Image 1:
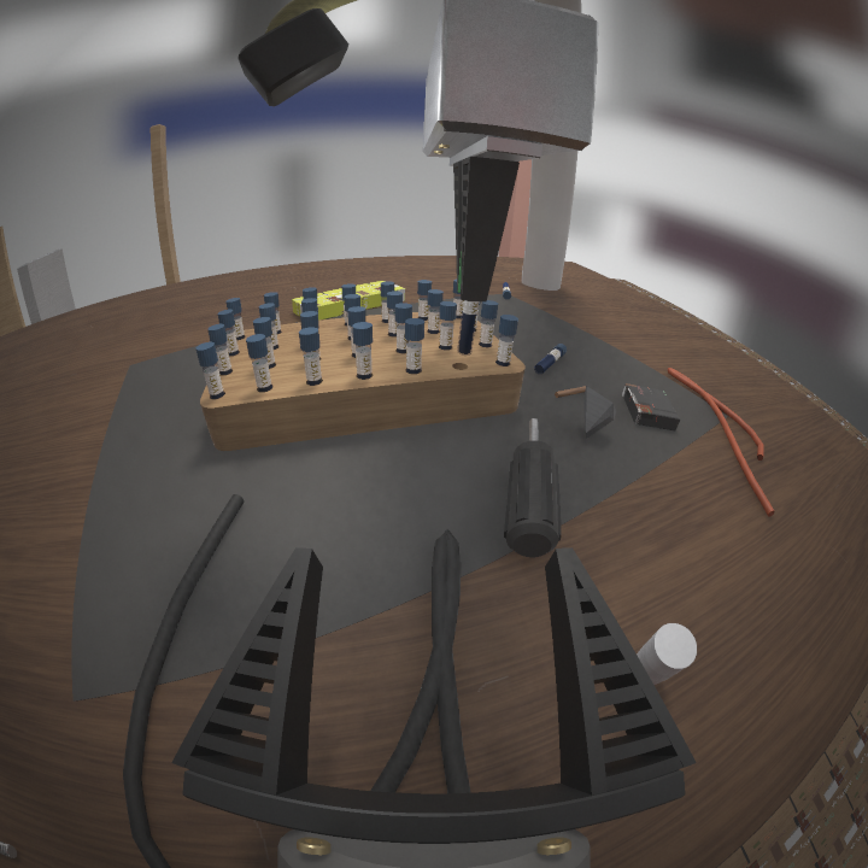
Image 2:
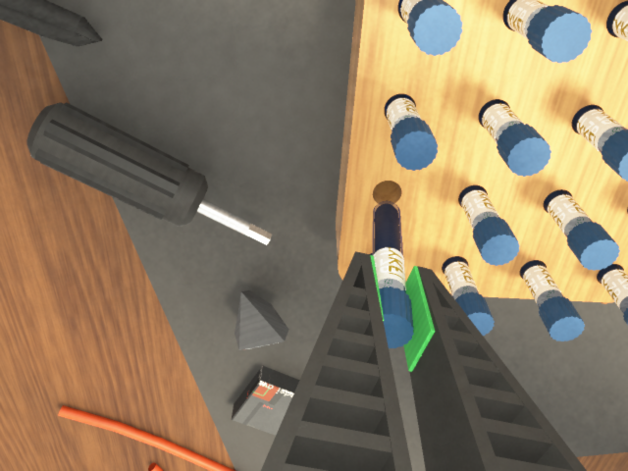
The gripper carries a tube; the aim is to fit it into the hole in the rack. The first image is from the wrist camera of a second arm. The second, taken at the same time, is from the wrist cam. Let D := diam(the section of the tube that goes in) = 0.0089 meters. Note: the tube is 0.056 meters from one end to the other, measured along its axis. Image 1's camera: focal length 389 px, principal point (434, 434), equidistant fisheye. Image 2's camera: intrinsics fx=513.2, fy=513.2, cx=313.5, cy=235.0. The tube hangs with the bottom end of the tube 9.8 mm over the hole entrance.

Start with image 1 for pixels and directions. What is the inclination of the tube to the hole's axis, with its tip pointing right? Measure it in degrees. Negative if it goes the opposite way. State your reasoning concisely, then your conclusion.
Tip at (464, 352)
30 mm back along its center line: (470, 307)
If it were straight, that would be at (468, 305)
The difference has a component of 2.0 px right
At about 1.76 px/mm, that's 2.0 / 1.76 = 1.1 mm
Its back end leans asin(1.1 / 30) = 2° that way, so its tip points left
Final answer: -2
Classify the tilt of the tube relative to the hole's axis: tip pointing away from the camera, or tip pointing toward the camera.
Away
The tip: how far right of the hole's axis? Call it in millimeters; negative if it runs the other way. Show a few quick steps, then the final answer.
Tip at (464, 352), hole at (460, 366)
Gap along the axis ≈ 9.8 mm
Pushed straight in, it lands at (462, 366)
Its miss has a component of 2.9 px right
Scale that way ≈ 1.62 px/mm
Offset = 2.9 / 1.62 = 1.8 mm
Final answer: 1.8
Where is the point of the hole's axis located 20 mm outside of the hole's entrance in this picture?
(462, 336)
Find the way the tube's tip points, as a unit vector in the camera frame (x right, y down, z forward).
[-0.07, 0.74, 0.67]
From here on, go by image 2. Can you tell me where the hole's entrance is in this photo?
(387, 193)
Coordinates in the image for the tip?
(386, 211)
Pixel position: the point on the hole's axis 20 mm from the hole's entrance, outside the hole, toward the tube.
(394, 224)
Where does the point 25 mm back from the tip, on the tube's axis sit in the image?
(387, 255)
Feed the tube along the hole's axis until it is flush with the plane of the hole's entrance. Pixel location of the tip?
(383, 196)
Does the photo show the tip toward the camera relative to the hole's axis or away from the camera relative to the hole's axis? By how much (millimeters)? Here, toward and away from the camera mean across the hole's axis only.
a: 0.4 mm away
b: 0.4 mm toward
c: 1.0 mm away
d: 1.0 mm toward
c
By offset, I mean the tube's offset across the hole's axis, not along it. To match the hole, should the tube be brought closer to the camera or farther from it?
Closer
